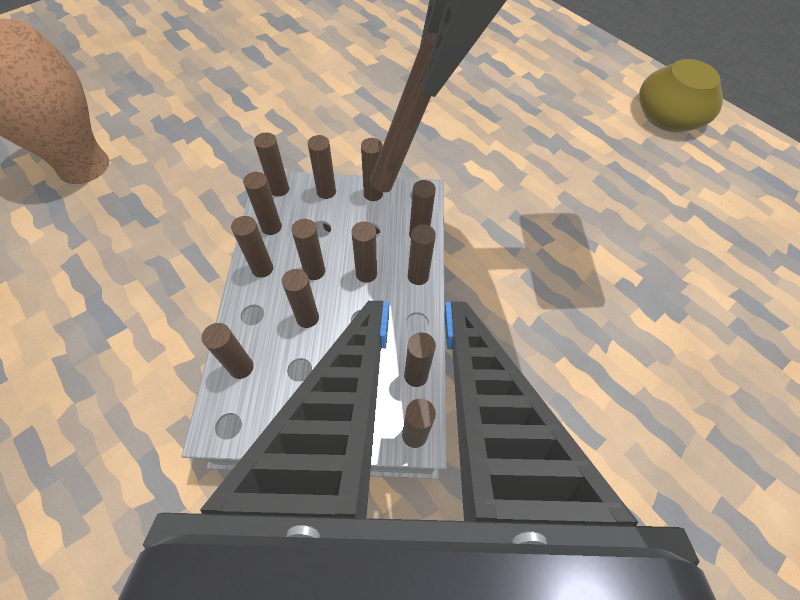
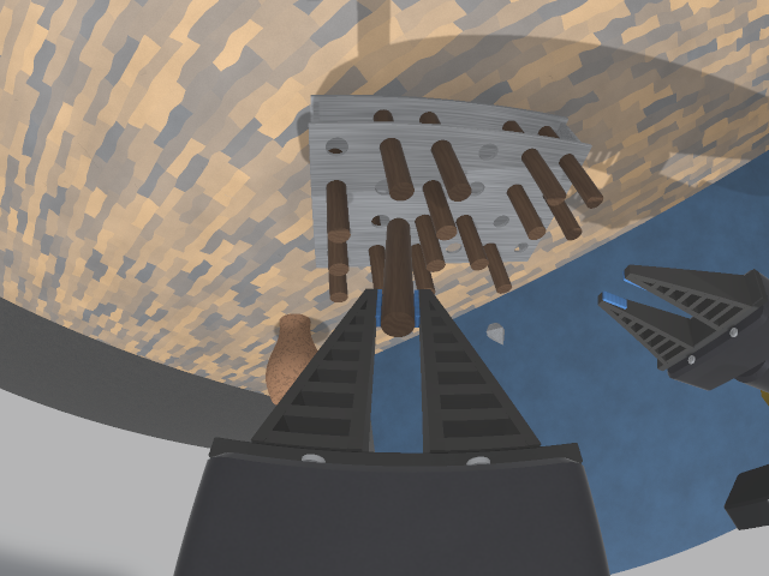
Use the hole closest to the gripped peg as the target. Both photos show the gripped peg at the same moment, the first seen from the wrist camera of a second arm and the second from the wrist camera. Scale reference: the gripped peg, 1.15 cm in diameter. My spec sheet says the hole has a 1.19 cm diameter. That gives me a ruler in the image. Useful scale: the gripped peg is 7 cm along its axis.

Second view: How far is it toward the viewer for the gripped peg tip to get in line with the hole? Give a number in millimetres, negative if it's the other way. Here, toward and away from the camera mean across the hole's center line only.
-6.1

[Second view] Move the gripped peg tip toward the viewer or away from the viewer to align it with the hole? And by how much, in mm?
6.1 mm away

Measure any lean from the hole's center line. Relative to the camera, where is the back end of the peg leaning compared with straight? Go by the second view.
Toward the camera

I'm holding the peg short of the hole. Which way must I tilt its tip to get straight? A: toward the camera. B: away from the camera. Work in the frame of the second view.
A

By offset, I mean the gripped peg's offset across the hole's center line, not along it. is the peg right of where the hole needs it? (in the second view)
yes

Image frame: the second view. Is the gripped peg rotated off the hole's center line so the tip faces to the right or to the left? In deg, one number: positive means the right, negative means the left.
6

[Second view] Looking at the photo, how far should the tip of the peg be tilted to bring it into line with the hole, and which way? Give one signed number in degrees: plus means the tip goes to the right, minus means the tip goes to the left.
-6°
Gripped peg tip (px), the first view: (380, 184)
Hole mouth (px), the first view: (370, 231)
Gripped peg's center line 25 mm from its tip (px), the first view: (398, 141)
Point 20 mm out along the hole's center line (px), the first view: (368, 208)
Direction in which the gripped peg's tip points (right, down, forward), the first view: [-0.34, 0.59, 0.73]
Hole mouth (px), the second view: (385, 187)
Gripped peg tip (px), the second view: (398, 228)
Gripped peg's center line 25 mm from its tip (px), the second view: (398, 254)
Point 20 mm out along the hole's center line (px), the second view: (389, 210)
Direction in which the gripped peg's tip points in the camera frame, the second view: [0.03, -0.59, 0.80]
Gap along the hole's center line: 39.8 mm
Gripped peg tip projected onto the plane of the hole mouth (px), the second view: (387, 178)
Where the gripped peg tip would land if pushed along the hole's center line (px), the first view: (381, 233)
